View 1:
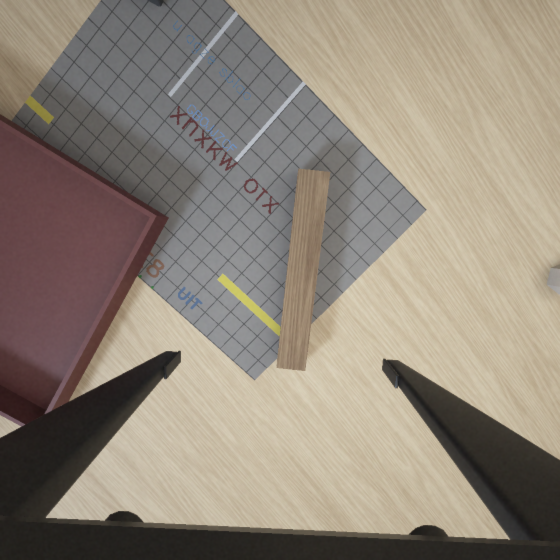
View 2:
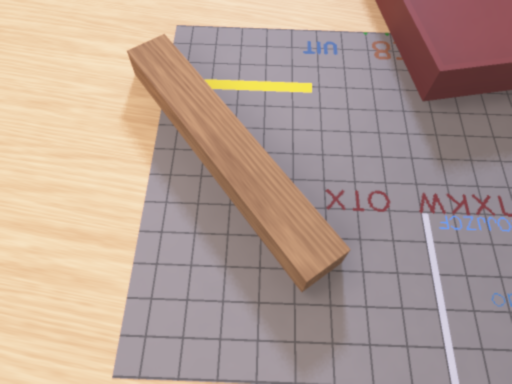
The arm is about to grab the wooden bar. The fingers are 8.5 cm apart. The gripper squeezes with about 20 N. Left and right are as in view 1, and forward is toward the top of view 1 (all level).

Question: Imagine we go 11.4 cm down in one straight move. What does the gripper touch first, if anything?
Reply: Nothing
